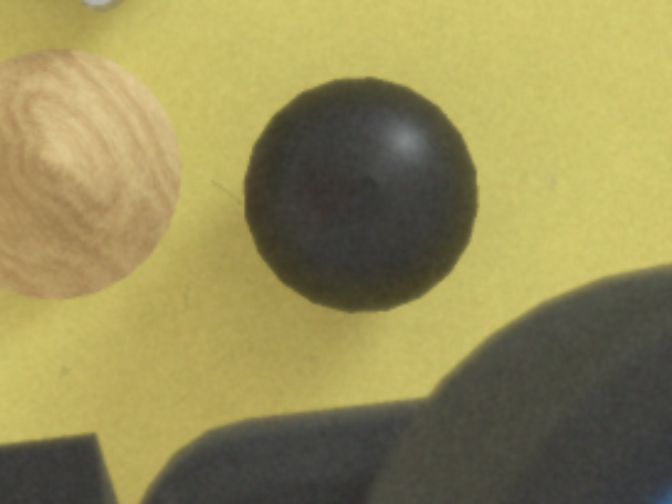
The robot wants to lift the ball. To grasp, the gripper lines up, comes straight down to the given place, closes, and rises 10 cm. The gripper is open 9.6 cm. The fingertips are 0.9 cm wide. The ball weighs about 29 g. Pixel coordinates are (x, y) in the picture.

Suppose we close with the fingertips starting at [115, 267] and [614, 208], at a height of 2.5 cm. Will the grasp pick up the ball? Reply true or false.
true
